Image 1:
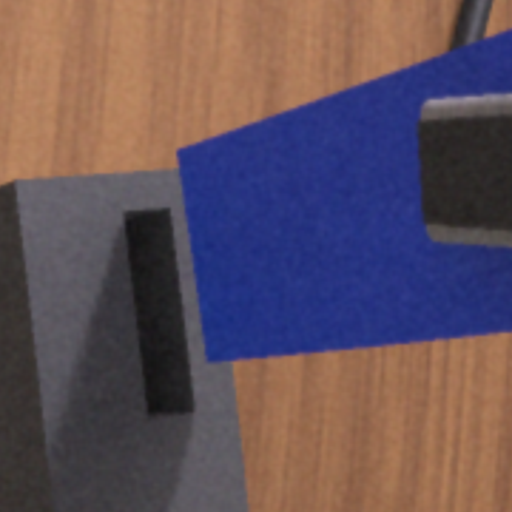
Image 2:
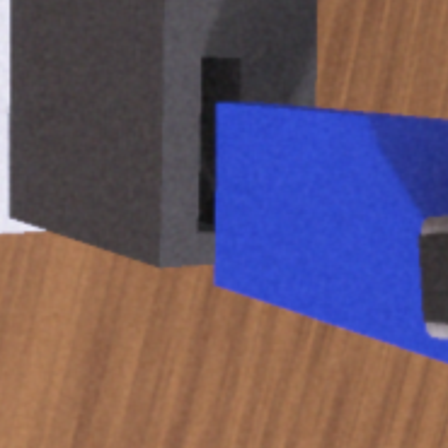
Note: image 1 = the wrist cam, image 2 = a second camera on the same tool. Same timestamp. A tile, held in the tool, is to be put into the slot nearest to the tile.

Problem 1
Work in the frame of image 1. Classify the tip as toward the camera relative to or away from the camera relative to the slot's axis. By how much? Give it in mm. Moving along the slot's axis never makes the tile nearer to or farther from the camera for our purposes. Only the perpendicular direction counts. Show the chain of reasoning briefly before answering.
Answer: Image 1: tip at (213, 253), slot at (159, 312)
Image 2: tip at (235, 193), slot at (219, 145)
Let g be the gap along the axis, d the offset away from image 1's camera, and s the offset downward in image 1
s ≈ -6.1 mm
In image 1 it looks 7.8 mm out along the axis: 0.5 g + 0.87 d + 0.03 s = 7.8
In image 2 it looks 3.2 mm out along the axis: 0.53 g - 0.83 d - 0.16 s = 3.2
Solving: g = 9.8 mm, d = 3.6 mm
So: Away, 3.6 mm

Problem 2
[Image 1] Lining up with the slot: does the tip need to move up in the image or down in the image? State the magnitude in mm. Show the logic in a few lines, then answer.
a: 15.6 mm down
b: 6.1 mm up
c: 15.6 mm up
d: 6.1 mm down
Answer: Tip at (213, 253), slot at (159, 312)
Gap along the axis ≈ 9.7 mm
Pushed straight in, it lands at (174, 261)
Its miss has a component of 47.3 px up in the image
Scale that way ≈ 7.73 px/mm
Offset = 47.3 / 7.73 = 6.1 mm
So: d
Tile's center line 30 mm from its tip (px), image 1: (358, 221)
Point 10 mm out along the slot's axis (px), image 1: (199, 306)
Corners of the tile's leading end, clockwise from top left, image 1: (175, 150), (220, 146), (251, 355), (205, 363)
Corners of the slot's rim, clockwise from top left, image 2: (201, 56), (241, 57), (236, 230), (197, 233)
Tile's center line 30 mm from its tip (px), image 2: (362, 219)
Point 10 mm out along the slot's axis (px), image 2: (255, 150)
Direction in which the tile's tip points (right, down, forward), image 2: [-0.35, -0.15, 0.93]
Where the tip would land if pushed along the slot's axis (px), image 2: (200, 186)
